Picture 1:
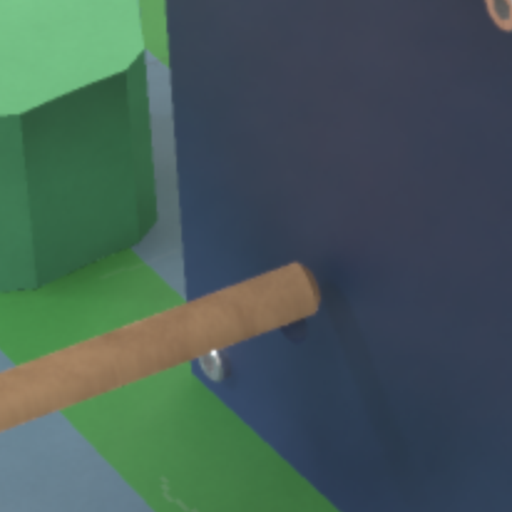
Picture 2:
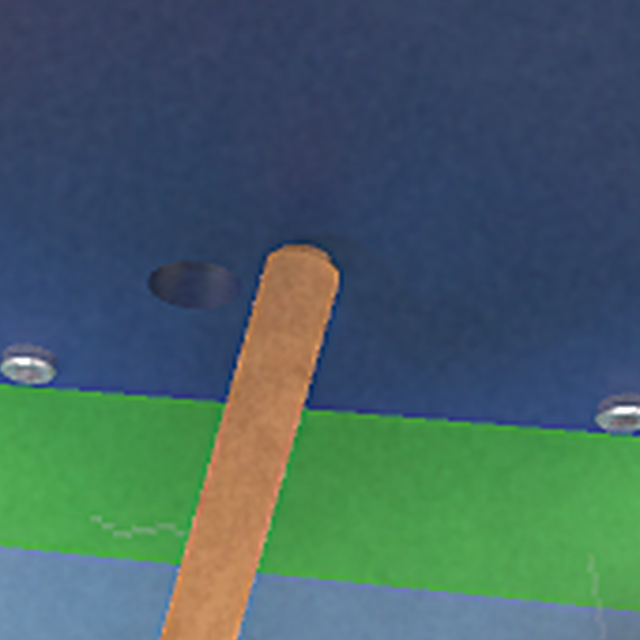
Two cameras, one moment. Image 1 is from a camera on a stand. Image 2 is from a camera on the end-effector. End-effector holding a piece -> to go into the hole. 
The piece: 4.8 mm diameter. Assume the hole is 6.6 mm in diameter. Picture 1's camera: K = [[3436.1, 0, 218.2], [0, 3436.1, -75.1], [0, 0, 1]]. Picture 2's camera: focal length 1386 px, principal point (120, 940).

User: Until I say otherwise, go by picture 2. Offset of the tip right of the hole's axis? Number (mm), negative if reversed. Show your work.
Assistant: Tip at (306, 257), hole at (194, 286)
Gap along the axis ≈ 1.5 mm
Pushed straight in, it lands at (308, 234)
Its miss has a component of 108.9 px right
Scale that way ≈ 15.06 px/mm
Offset = 108.9 / 15.06 = 7.2 mm
Answer: 7.2
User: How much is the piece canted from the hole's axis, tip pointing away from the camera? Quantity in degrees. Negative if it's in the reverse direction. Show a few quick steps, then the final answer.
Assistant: If it were straight, the piece would be seen about 62° from end-on
It's seen about 67° from end-on
Its tail end leans 67 - 62 = 5° away from the camera, so its tip points toward the camera
Answer: -5
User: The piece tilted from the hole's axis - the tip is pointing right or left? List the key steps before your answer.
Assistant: Tip at (306, 257)
20 mm back along its center line: (219, 564)
If it were straight, that would be at (281, 567)
The difference has a component of 61.8 px left
At about 15.66 px/mm, that's 61.8 / 15.66 = 3.9 mm
Its tail end leans asin(3.9 / 20) = 11° that way, so its tip points right
Answer: Right
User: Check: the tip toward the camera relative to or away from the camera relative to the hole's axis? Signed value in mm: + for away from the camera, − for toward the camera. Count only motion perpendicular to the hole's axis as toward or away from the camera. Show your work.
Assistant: Picture 2: tip at (306, 257), hole at (194, 286)
Picture 1: tip at (312, 285), hole at (286, 310)
Let g be the gap along the axis, d the offset away from picture 2's camera, and s the offset to the right in picture 2
s ≈ 7.2 mm
In picture 2 it looks -2.2 mm out along the axis: 0.89 g + 0.45 d - 0.02 s = -2.2
In picture 1 it looks -1.1 mm across the axis (down is positive): 0.77 d + 0.64 s = -1.1
Solving: g = 1.4 mm, d = -7.4 mm
Answer: -7.4
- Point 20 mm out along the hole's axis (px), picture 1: (99, 394)
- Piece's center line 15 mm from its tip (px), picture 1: (155, 343)
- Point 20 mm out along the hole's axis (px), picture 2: (171, 571)
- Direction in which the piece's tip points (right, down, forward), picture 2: [0.27, -0.96, -0.07]
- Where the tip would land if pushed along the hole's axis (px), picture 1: (326, 279)
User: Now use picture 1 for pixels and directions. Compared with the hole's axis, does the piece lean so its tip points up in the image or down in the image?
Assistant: Down
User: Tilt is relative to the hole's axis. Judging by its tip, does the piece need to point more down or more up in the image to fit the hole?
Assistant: up
